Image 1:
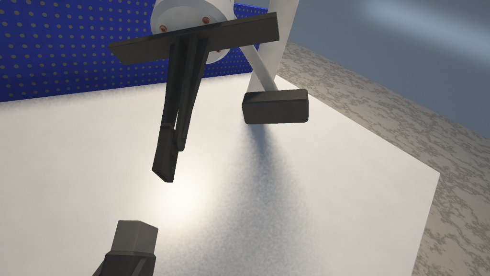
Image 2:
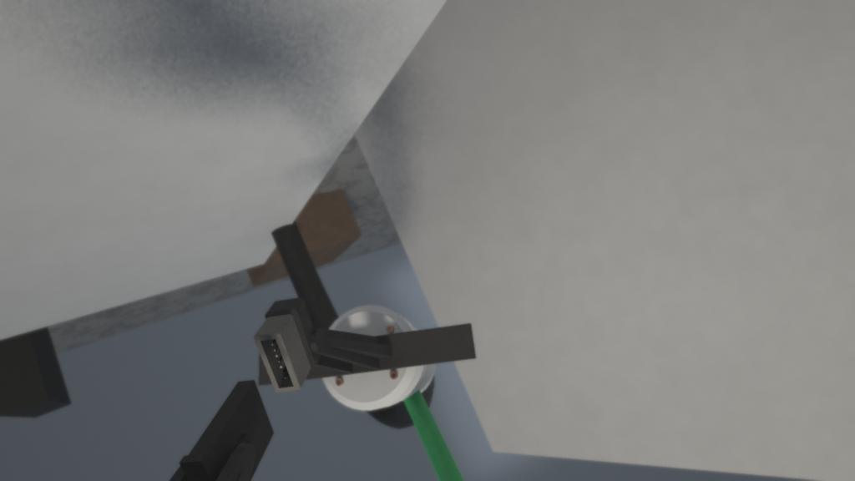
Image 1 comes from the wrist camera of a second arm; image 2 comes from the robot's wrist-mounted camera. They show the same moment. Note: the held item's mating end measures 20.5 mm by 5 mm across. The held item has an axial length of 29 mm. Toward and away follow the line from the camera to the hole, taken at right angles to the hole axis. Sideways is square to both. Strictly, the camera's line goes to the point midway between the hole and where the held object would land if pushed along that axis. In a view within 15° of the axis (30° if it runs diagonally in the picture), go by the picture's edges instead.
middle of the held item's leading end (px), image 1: (163, 177)
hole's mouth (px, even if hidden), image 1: (140, 224)
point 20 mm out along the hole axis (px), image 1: (149, 184)
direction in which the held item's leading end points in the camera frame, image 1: [-0.03, 0.88, -0.46]
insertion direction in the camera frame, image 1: [-0.03, 0.88, -0.46]
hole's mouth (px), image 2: (277, 364)
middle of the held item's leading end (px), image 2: (257, 407)
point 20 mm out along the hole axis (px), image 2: (253, 404)
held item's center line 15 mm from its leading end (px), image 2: (233, 448)
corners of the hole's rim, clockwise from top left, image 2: (260, 341), (275, 338), (293, 386), (279, 388)
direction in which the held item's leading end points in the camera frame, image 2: [0.05, -0.37, 0.93]
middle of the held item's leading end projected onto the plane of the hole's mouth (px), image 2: (287, 353)
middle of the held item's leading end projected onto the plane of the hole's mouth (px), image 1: (153, 225)

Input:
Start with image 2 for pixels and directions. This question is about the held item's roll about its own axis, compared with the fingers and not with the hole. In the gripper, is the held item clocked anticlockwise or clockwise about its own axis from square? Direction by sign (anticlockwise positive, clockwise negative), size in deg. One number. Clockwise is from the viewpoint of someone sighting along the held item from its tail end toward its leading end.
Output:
+10

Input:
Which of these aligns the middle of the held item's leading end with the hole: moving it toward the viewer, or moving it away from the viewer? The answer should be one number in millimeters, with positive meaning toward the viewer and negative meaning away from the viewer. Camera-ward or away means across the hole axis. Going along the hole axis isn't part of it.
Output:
-6

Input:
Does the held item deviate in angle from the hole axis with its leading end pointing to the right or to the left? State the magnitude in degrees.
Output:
0 degrees

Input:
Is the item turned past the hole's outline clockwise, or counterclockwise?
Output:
clockwise

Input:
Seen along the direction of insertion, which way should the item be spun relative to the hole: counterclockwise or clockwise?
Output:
It should be spun counterclockwise.
